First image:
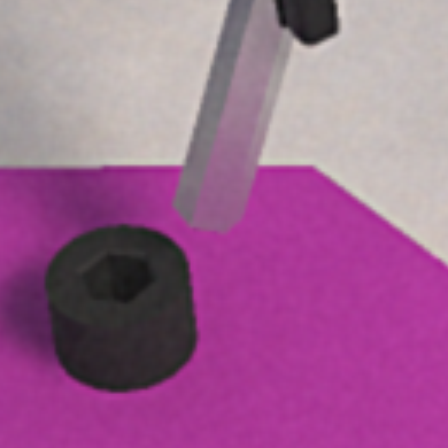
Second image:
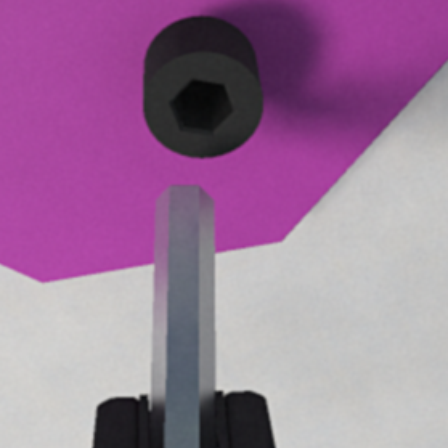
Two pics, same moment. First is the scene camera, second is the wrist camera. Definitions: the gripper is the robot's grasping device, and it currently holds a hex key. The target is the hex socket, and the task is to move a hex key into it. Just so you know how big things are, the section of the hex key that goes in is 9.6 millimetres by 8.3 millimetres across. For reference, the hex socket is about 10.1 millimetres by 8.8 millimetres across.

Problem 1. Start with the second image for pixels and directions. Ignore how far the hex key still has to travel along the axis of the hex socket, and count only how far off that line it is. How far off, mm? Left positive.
3.8 mm
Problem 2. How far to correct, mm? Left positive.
-3.8 mm
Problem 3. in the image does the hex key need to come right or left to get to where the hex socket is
right
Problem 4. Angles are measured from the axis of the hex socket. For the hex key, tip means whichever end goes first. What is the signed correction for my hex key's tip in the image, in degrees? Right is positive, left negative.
-3°
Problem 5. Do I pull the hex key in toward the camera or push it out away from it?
Pull it in toward the camera, 12.4 mm.
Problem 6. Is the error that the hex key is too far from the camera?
Yes
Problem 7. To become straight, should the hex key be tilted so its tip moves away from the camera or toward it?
It should be tilted so its tip moves away from the camera.
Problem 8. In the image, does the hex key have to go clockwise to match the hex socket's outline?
Yes.
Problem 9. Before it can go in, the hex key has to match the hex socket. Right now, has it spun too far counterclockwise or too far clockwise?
counterclockwise
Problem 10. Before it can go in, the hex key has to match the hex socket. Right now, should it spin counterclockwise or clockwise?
clockwise
